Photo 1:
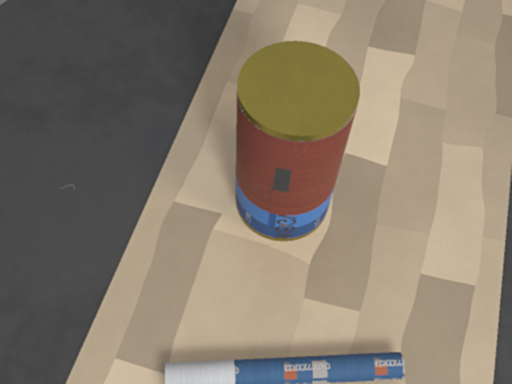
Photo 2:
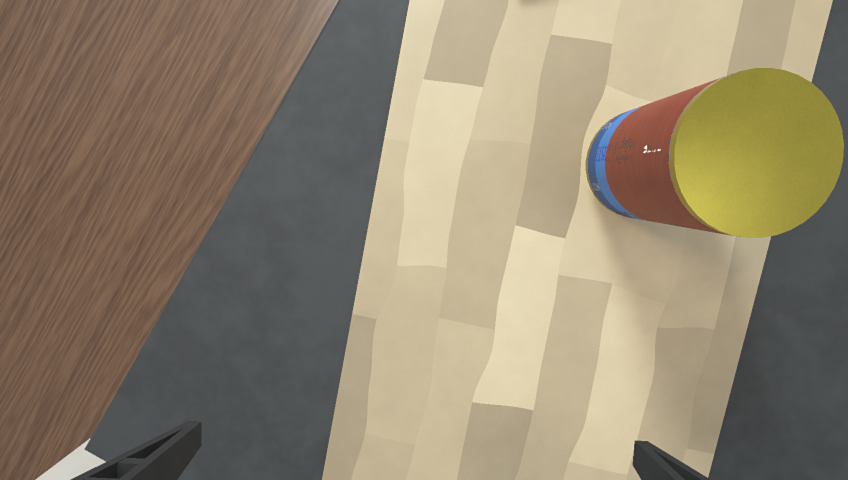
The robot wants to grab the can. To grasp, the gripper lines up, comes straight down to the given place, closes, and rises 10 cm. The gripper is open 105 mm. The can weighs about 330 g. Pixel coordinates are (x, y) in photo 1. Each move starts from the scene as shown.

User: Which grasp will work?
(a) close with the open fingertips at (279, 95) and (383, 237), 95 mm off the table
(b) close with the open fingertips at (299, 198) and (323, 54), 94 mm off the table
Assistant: (b)

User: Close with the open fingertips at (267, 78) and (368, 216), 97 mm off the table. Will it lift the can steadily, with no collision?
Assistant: No

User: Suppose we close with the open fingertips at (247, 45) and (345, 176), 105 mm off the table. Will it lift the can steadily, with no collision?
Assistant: Yes.

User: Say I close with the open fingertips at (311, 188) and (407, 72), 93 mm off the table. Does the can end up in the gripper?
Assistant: No.

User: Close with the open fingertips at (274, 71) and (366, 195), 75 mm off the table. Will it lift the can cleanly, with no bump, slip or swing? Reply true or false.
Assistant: true

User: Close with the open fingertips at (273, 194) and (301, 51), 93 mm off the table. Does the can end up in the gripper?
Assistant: Yes

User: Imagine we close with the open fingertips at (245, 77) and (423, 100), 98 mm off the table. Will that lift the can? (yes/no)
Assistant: no

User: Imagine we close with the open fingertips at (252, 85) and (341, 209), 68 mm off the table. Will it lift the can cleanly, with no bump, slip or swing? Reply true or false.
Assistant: true

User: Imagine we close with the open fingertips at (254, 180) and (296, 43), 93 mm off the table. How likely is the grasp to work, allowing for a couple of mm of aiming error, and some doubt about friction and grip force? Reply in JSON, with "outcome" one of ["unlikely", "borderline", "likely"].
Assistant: {"outcome": "likely"}
